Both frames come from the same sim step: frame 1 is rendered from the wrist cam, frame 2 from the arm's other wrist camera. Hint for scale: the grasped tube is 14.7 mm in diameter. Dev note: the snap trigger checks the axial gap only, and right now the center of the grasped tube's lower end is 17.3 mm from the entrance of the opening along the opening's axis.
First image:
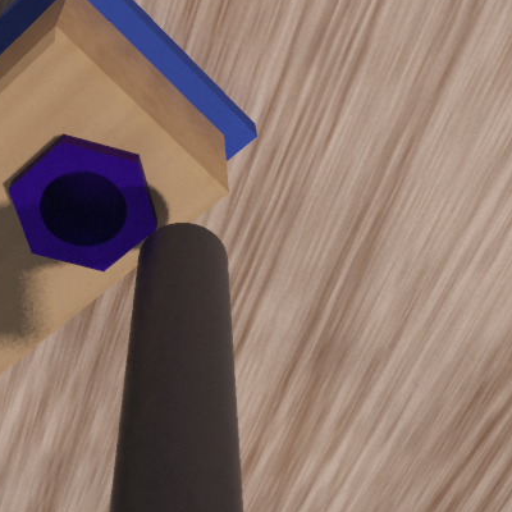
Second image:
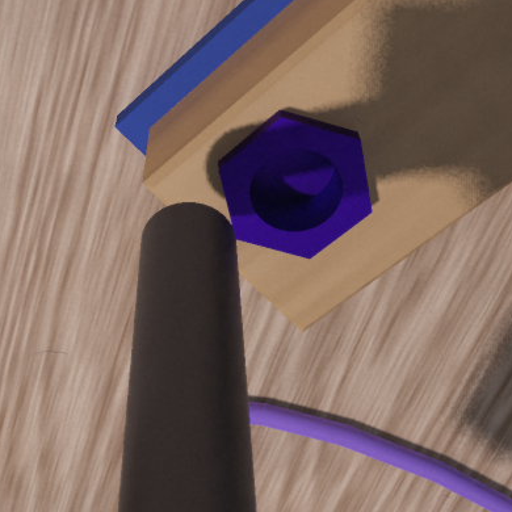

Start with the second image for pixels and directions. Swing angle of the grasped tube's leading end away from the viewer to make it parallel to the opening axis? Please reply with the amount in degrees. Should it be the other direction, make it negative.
2.8
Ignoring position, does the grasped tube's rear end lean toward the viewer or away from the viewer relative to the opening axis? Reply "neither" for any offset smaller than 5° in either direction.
neither
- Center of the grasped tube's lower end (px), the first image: (182, 262)
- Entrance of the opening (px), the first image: (83, 209)
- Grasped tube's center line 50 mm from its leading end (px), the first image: (177, 486)
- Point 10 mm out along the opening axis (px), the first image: (77, 238)
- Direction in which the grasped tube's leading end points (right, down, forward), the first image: [0.04, -0.45, 0.89]
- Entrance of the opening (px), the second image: (296, 191)
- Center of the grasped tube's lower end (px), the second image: (188, 243)
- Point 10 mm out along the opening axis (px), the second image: (301, 219)
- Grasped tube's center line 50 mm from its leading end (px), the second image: (187, 493)
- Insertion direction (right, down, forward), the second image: [0.02, -0.49, 0.87]
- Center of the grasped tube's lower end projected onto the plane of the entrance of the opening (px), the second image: (190, 192)
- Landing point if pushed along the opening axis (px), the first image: (183, 209)
